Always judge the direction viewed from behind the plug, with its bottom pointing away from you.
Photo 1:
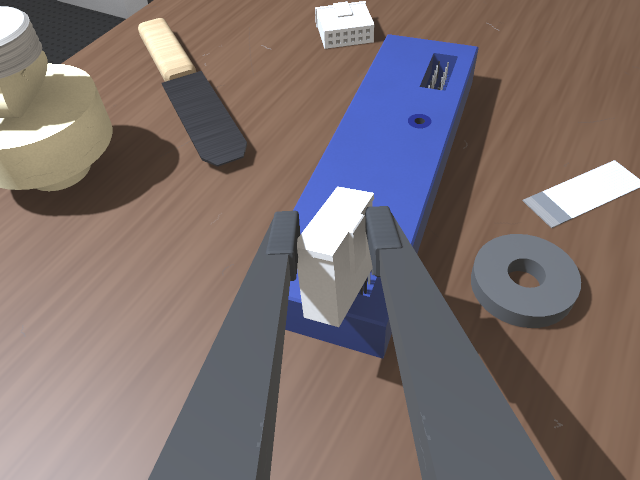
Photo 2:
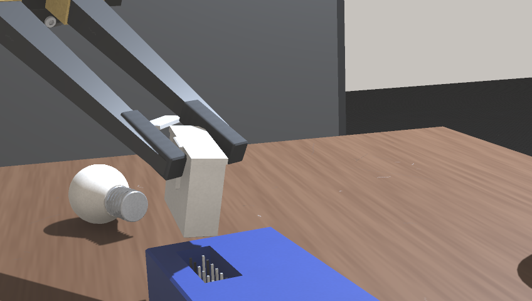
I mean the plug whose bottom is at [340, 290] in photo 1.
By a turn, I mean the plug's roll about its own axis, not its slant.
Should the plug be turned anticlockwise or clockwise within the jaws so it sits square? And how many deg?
Anticlockwise, 25 degrees
